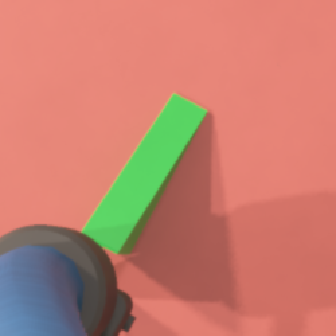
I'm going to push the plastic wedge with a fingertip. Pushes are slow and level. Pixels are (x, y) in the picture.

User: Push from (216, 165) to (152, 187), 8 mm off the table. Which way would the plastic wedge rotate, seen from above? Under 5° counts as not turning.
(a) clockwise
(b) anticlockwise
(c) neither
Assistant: b
